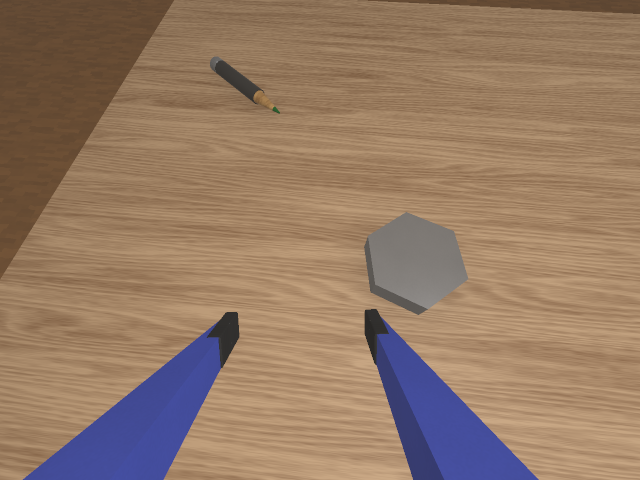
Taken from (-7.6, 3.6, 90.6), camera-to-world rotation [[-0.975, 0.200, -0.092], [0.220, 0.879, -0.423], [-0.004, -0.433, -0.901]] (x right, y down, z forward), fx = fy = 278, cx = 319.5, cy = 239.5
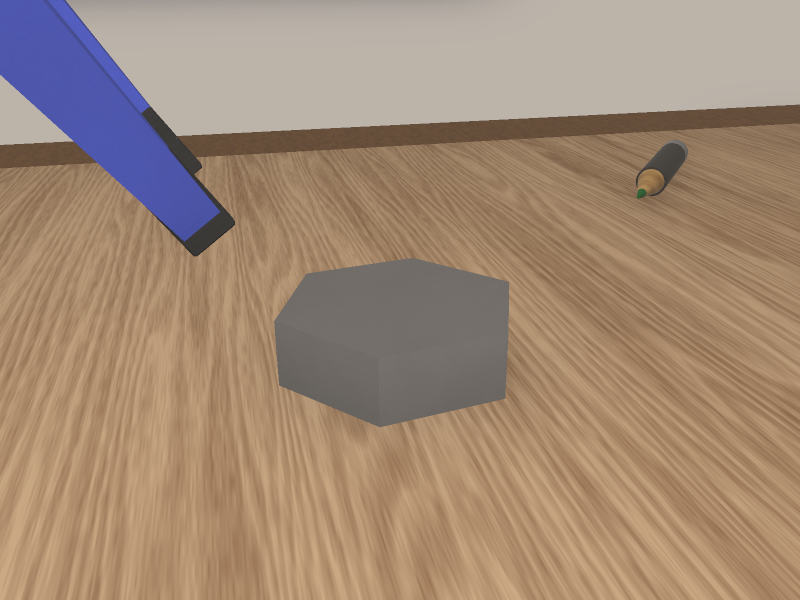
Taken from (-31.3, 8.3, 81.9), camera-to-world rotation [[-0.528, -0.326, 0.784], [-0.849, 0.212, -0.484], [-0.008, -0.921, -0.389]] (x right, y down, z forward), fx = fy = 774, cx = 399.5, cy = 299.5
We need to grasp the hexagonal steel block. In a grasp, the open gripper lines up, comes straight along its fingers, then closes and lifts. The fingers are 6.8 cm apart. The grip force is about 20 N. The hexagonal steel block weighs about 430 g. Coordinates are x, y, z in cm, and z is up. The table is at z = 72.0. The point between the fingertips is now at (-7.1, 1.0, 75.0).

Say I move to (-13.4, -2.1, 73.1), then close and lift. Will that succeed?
No

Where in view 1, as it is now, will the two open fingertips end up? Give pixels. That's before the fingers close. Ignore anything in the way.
(335, 260) and (437, 258)

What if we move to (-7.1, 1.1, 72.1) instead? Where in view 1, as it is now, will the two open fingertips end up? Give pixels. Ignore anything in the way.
(251, 333) and (358, 331)
